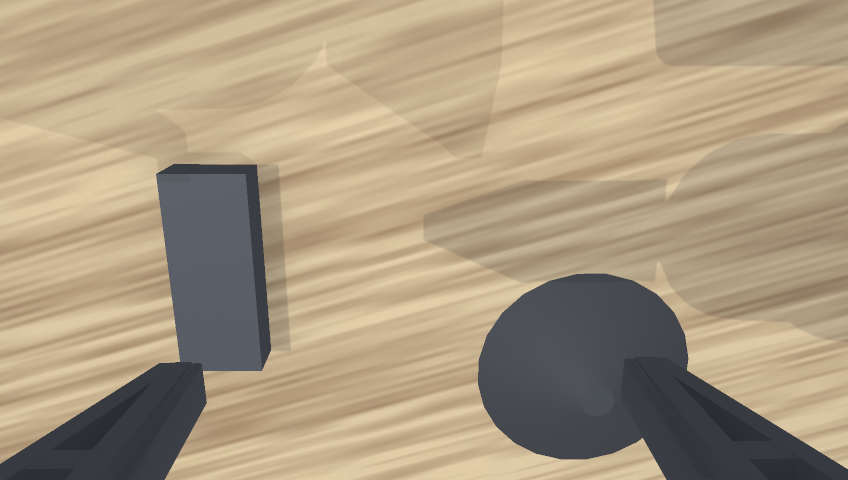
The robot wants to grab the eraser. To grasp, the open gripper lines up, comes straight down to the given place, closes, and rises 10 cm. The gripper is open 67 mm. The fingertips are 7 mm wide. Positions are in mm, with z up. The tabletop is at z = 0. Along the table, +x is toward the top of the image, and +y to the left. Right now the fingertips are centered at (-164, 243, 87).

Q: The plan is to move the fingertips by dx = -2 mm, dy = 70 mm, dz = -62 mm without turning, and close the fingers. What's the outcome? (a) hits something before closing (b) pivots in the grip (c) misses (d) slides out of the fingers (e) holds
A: c
